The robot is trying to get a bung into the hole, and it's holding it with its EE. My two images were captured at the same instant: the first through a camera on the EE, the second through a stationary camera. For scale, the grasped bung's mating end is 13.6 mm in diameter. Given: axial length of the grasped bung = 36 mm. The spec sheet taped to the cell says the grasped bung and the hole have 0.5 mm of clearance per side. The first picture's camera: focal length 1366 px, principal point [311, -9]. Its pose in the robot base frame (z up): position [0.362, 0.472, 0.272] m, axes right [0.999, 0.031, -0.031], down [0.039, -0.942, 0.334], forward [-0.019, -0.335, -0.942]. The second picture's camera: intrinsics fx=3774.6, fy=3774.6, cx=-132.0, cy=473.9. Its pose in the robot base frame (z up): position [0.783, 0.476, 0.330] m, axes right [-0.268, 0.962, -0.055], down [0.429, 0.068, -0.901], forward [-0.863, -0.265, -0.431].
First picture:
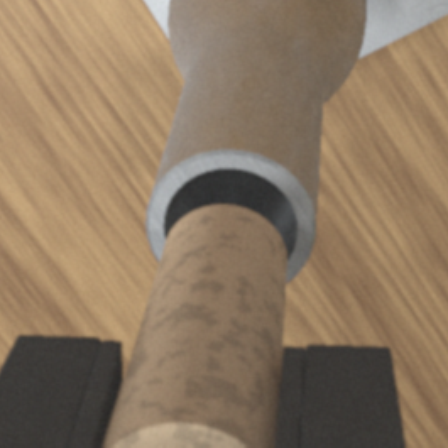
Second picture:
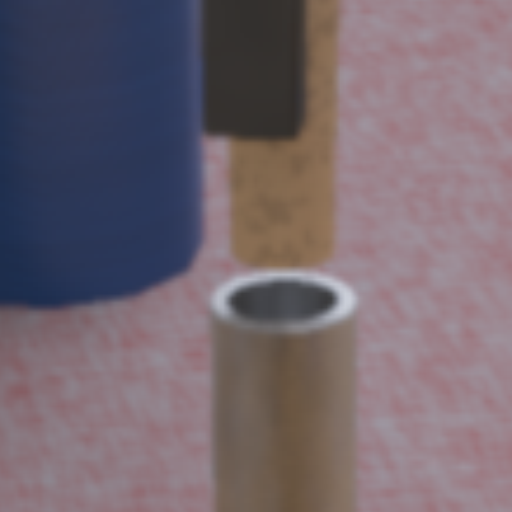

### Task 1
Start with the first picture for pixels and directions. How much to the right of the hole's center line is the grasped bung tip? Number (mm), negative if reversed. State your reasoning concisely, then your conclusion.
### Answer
Tip at [225, 259], hole at [230, 228]
Gap along the axis ≈ 6.5 mm
Pushed straight in, it lands at [230, 228]
Its miss has a component of 0.1 px left
Scale that way ≈ 9.31 px/mm
Offset = 0.1 / 9.31 = 0.0 mm
Final answer: 0.0

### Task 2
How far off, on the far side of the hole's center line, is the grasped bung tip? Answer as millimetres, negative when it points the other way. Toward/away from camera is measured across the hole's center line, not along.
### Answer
0.0

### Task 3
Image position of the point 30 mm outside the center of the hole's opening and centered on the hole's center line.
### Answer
[200, 400]

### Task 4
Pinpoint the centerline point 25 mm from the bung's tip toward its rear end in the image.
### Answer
[198, 411]

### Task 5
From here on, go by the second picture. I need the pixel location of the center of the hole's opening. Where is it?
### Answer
[283, 299]

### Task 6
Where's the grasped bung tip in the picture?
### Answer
[282, 252]

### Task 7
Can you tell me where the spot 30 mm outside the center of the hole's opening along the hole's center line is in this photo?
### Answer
[281, 73]

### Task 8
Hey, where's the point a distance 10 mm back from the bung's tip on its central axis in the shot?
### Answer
[282, 177]

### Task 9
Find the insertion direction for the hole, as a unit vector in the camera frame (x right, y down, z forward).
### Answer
[0.05, 0.90, 0.43]

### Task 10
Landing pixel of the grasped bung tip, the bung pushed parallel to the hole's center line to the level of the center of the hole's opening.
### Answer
[283, 299]

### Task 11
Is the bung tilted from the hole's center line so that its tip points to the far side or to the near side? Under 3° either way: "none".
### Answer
none

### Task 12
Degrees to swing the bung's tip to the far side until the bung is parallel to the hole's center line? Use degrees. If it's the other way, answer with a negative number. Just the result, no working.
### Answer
0
